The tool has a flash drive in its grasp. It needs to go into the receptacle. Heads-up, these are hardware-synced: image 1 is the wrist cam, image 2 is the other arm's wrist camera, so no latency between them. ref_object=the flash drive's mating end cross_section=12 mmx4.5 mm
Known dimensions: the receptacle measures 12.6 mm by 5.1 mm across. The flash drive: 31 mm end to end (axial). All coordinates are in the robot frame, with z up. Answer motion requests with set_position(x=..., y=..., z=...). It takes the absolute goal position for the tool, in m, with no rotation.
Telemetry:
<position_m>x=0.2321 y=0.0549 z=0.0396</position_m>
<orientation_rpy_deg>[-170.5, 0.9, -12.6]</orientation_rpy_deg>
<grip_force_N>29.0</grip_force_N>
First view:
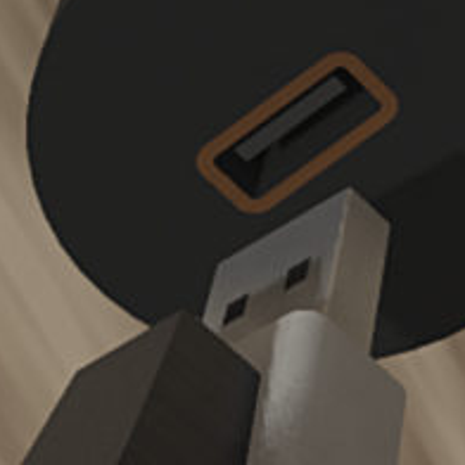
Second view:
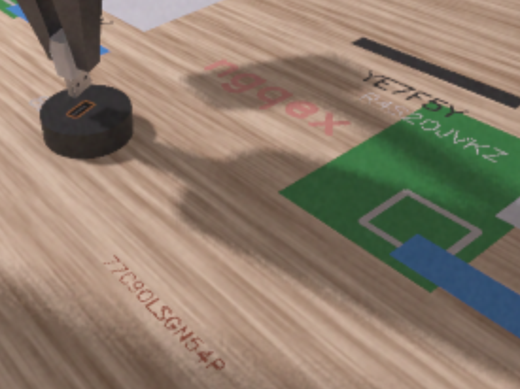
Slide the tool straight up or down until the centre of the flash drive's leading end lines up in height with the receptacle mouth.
set_position(x=0.2321, y=0.0549, z=0.0286)
